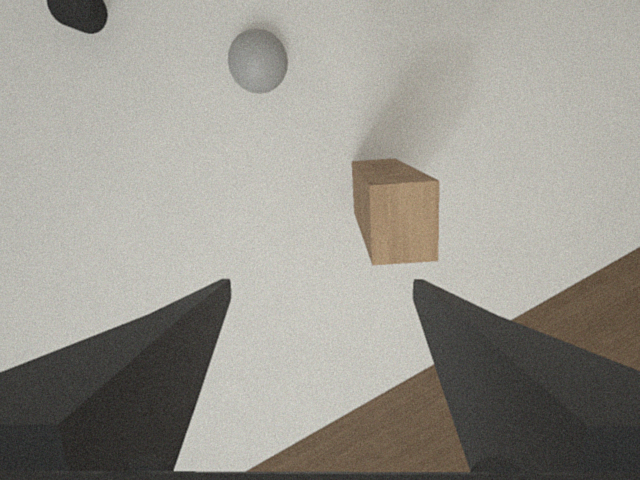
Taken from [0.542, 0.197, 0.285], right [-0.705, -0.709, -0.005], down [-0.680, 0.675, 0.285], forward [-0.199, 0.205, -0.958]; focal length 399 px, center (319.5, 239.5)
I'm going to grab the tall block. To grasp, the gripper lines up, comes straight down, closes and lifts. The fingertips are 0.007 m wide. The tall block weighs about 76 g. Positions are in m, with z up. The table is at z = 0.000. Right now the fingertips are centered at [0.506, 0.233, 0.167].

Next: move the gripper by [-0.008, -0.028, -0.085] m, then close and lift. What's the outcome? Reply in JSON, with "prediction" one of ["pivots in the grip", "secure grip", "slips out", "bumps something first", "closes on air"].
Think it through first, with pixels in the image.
Open fingertips: [315, 196] and [428, 195]
Their height above the table: 0.082 m
Way in: clear.
The fingers overlap it by 0.029 m from their tips.
Width at the pads: 0.034 m
Once gripped, the pads press on it head-on.
Weight: about 76 g
Center of mass: [385, 200], 0.008 m horizontally from the middle of where it's gripped
The pads can hold that.
Answer: {"prediction": "secure grip"}
